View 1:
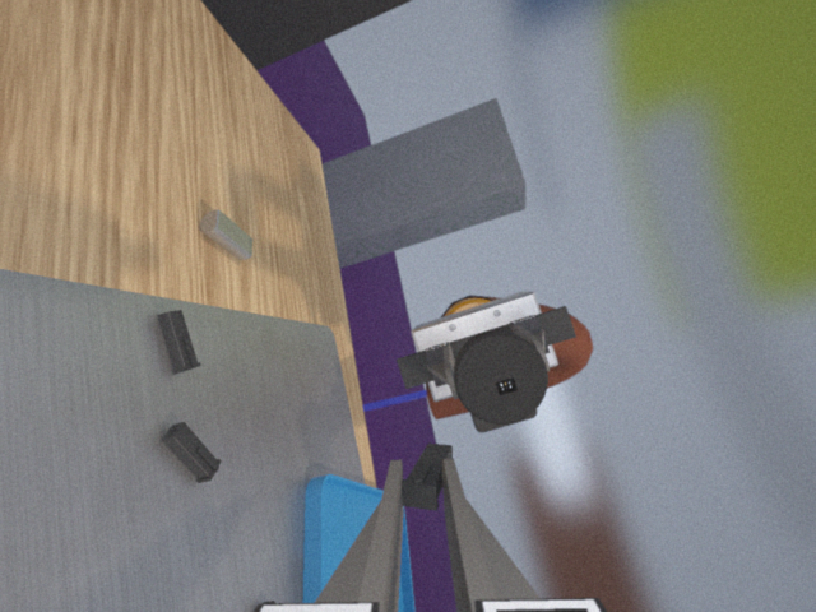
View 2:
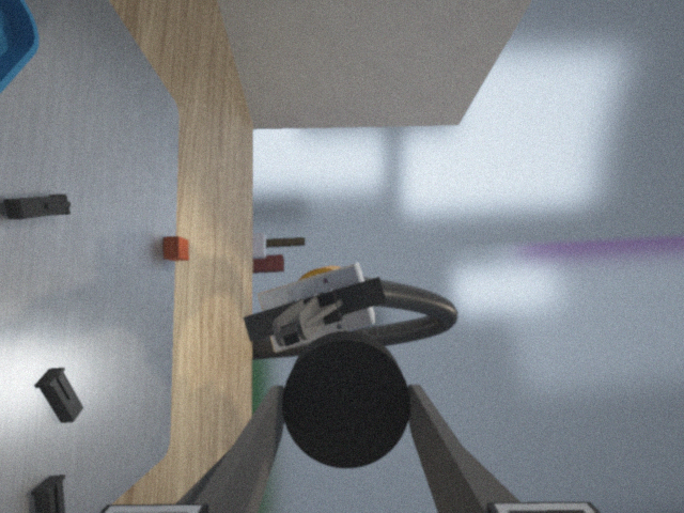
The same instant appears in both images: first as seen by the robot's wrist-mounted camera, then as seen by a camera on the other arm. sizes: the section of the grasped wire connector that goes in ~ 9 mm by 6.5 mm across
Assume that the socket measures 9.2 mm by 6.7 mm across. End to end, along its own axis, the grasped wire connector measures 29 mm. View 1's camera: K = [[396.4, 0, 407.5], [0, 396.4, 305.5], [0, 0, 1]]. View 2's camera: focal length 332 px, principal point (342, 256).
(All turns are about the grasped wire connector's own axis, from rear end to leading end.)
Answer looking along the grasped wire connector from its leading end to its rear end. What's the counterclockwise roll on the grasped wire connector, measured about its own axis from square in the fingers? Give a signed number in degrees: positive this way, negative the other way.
-1
